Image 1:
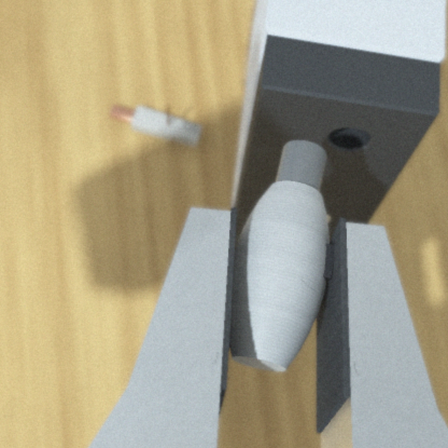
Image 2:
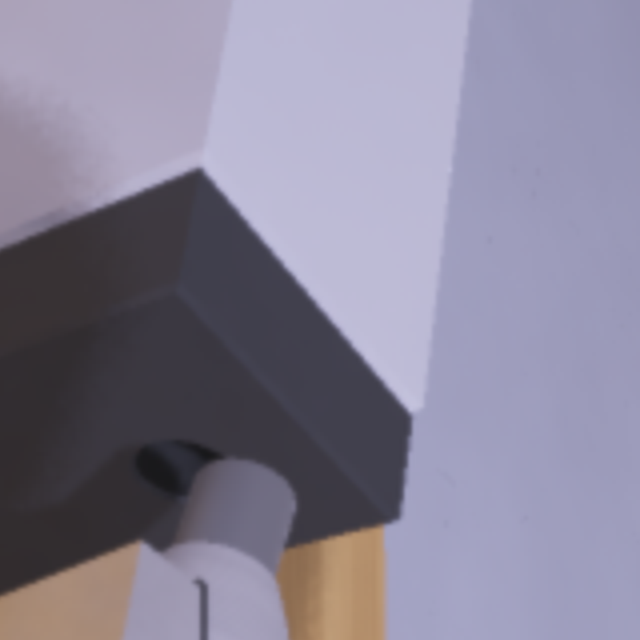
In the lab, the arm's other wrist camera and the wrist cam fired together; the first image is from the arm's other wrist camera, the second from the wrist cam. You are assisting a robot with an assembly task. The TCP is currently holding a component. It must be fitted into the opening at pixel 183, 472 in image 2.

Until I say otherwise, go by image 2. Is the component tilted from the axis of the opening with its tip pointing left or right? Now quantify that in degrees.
Right, 7°
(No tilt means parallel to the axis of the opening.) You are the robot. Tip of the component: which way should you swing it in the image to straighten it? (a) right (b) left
b
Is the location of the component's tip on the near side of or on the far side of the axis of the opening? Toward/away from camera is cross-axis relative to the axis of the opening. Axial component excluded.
Near side
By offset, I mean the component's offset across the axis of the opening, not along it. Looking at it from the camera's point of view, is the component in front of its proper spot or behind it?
front
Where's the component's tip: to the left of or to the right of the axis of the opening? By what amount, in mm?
Right, 4.6 mm
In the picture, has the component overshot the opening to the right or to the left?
It has overshot to the right.
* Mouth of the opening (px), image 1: (349, 140)
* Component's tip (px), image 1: (305, 150)
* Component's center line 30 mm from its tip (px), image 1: (265, 335)
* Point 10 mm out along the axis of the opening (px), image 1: (346, 189)
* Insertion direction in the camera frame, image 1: [0.09, -0.94, 0.32]
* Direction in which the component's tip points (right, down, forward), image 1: [0.21, -0.94, 0.27]
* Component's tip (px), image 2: (245, 491)
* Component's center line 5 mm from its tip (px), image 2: (226, 552)
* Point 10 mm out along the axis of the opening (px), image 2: (162, 584)
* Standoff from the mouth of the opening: 11.8 mm
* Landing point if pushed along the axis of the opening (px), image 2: (269, 347)
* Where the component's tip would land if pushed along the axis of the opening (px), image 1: (310, 86)
